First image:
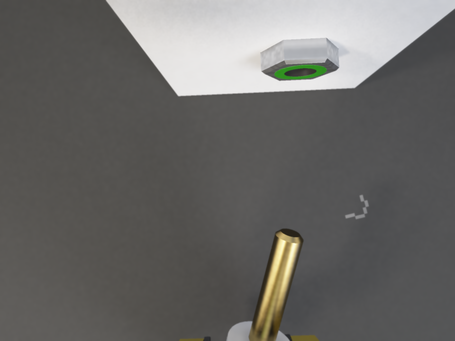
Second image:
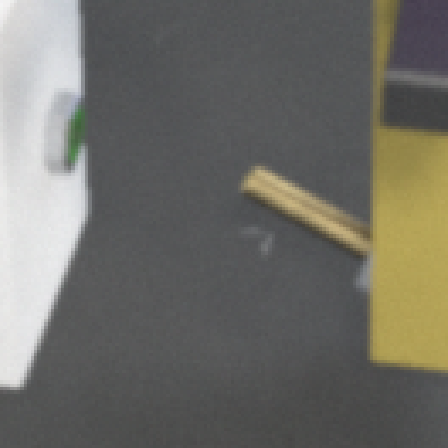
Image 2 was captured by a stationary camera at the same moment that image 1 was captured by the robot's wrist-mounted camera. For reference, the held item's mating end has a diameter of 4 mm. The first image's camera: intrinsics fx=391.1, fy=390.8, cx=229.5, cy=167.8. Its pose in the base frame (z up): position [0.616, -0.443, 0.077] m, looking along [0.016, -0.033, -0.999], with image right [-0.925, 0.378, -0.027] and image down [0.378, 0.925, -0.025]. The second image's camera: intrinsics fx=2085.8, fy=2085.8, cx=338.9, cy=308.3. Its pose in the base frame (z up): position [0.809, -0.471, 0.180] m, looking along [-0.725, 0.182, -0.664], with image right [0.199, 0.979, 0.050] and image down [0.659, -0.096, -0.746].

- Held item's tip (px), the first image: (290, 232)
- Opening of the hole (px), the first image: (300, 72)
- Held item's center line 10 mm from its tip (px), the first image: (273, 296)
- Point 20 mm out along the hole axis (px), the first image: (306, 221)
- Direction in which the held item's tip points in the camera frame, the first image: [0.21, -0.95, -0.23]
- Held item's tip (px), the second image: (247, 179)
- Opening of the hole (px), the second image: (76, 134)
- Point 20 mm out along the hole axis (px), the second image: (236, 155)
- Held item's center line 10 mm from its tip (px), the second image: (318, 218)
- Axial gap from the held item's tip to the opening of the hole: 21.7 mm
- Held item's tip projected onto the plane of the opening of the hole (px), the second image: (72, 156)
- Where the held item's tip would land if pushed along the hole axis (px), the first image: (283, 76)

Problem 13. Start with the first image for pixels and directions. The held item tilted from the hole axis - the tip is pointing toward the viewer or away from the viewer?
Toward

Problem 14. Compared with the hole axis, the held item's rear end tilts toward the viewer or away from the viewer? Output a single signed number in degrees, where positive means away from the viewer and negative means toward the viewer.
13

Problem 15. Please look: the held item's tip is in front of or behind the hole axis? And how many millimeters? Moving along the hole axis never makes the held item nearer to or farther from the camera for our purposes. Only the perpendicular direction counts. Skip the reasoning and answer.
1.6 mm behind

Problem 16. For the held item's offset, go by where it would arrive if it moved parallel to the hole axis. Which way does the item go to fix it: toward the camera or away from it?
Toward the camera, 1.6 mm.

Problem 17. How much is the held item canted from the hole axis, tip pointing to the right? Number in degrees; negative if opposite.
17

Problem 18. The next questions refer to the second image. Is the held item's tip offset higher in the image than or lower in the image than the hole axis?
Lower

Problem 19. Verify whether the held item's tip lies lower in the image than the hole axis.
Yes
